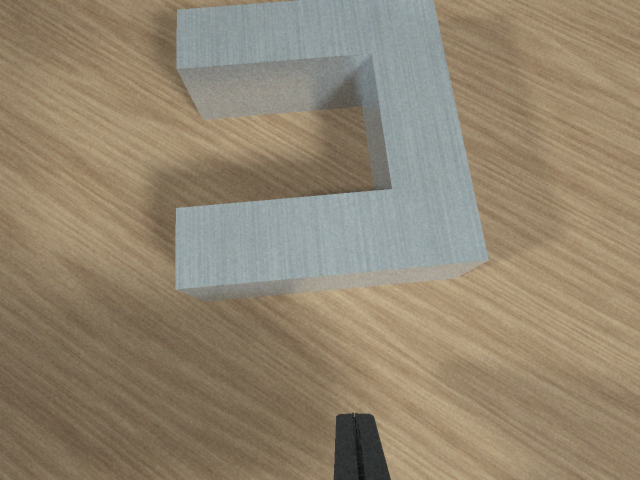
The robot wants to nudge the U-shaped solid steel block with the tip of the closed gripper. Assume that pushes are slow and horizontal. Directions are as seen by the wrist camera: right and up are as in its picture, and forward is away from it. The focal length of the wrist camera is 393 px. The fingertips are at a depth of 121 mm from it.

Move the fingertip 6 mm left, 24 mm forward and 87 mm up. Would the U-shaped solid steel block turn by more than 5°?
No
